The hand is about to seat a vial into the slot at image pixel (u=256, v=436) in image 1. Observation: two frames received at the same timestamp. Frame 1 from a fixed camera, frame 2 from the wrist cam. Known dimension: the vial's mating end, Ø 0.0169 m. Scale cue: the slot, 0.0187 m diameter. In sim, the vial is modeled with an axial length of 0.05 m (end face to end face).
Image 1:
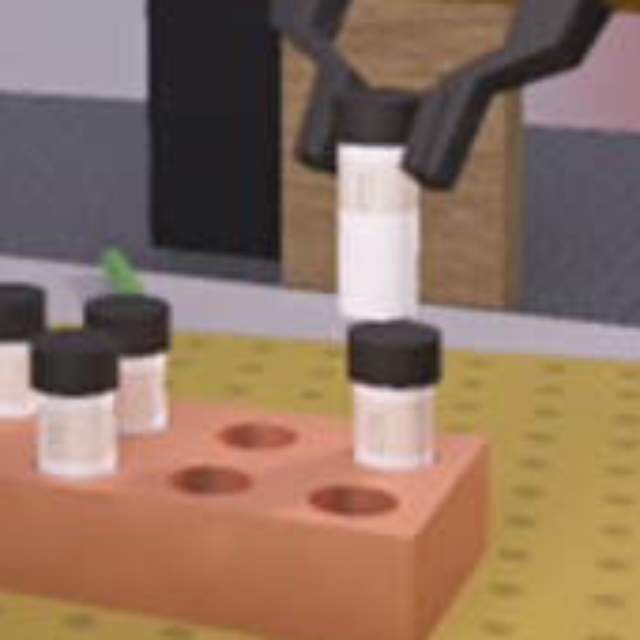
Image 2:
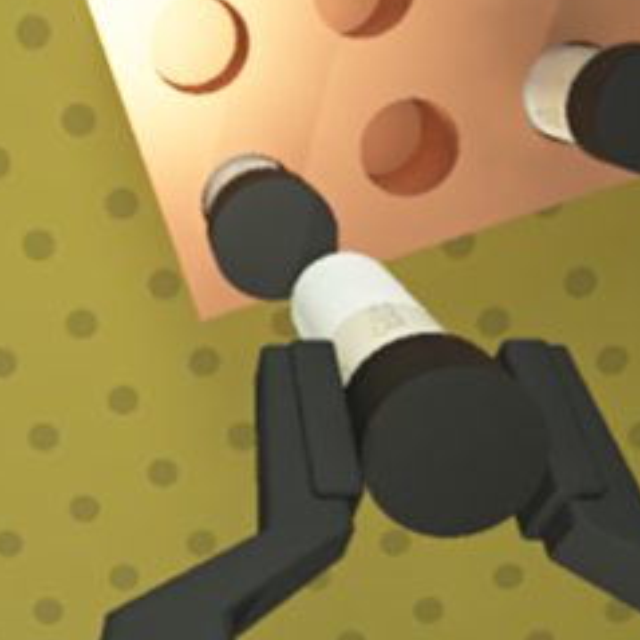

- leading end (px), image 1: (377, 313)
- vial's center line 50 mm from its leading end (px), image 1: (377, 94)
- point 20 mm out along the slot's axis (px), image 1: (255, 352)
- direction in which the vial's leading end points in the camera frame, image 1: [0.05, 0.98, 0.17]
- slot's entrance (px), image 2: (409, 148)
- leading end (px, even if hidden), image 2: (342, 301)
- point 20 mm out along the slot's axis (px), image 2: (447, 167)
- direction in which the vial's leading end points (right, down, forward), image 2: [0.01, -0.22, 0.97]
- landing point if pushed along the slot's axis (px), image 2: (307, 253)
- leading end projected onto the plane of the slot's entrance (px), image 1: (377, 432)
